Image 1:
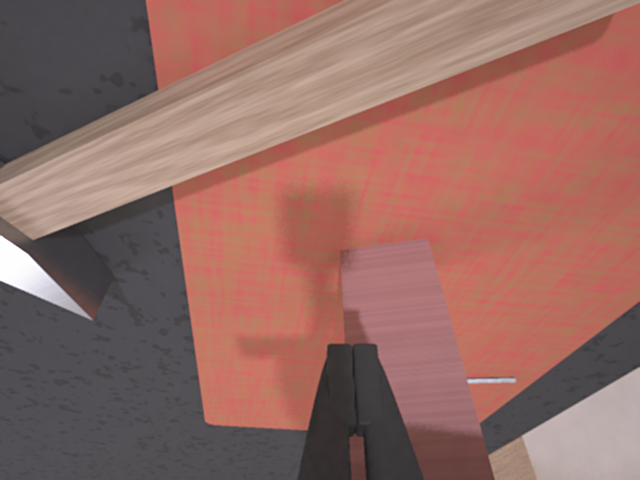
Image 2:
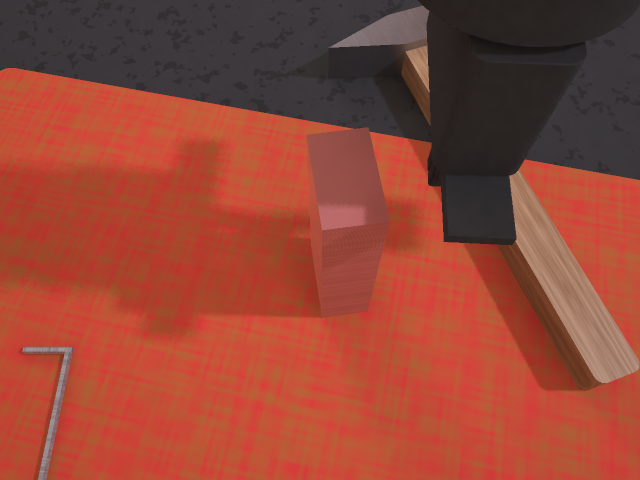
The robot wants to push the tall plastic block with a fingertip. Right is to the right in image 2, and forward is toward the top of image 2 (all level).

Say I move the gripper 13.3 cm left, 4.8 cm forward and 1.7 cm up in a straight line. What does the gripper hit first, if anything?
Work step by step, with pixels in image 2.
Path of the gripper's tip: (439, 173) to (175, 76)
Height above the table: 8.1 cm to 9.7 cm
After 3.3 cm, a finger hits the tall plastic block at (368, 131).
Answer: The tall plastic block
